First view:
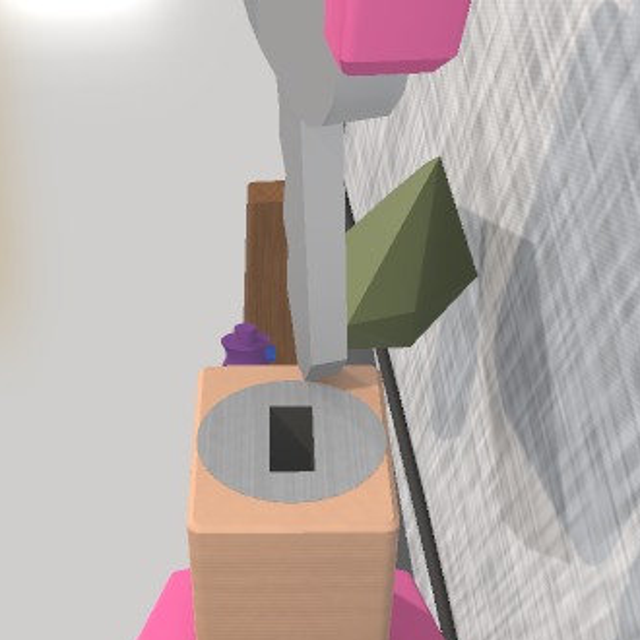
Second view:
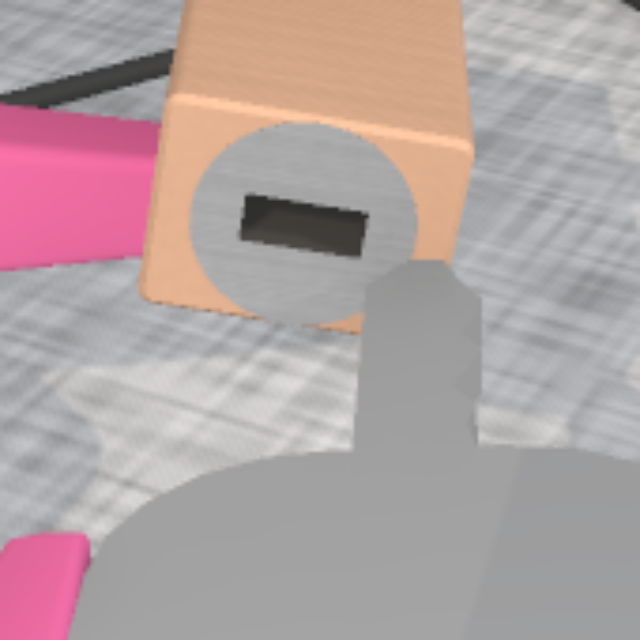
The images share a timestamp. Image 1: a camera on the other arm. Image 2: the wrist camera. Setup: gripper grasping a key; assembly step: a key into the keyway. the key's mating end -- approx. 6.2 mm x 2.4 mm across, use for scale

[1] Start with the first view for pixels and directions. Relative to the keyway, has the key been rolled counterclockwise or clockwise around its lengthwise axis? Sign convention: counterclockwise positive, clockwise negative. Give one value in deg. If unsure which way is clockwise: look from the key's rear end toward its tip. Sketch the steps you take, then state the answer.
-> Across its tip, its midline runs from (301, 373) to (335, 366)
Matched to the keyway, that would run from (300, 370) to (336, 368)
So it's rolled about 13° counterclockwise
So: 13
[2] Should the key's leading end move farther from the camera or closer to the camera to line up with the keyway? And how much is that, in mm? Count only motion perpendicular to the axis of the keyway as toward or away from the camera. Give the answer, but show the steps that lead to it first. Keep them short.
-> The first view: tip at (318, 369), keyway at (291, 438)
The second view: tip at (425, 280), keyway at (303, 226)
Let g be the gap along the axis, d the offset away from the first view's camera, and s the offset to the right in the first view
s ≈ 1.7 mm
In the first view it looks 4.7 mm out along the axis: 0.77 g + 0.64 d - 0.01 s = 4.7
In the second view it looks 6.8 mm across the axis (right is positive): 0.99 d - 0.14 s = 6.8
Solving: g = 0.2 mm, d = 7.1 mm
So: closer, 7.1 mm
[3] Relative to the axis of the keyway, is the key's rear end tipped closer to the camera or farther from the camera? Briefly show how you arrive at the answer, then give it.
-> Tip at (318, 369)
20 mm back along its center line: (307, 94)
If it were straight, that would be at (324, 87)
The difference has a component of 6.3 px closer to the camera
At about 7.28 px/mm, that's 6.3 / 7.28 = 0.9 mm
Its rear end leans asin(0.9 / 20) = 3° that way, so its tip points farther from the camera
So: closer
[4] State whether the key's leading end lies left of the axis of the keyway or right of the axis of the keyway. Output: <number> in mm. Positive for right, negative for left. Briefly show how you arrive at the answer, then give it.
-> Tip at (318, 369), keyway at (291, 438)
Gap along the axis ≈ 0.2 mm
Pushed straight in, it lands at (318, 372)
Its miss has a component of 25.8 px right
Scale that way ≈ 15.03 px/mm
Offset = 25.8 / 15.03 = 1.7 mm
So: 1.7
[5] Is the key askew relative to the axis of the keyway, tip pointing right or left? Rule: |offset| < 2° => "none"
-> right
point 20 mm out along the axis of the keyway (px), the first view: (292, 147)
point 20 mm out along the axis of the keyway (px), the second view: (291, 427)
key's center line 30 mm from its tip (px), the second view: (417, 585)
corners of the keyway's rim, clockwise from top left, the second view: (246, 192), (369, 212), (360, 258), (238, 239)
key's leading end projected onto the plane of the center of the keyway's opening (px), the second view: (425, 277)
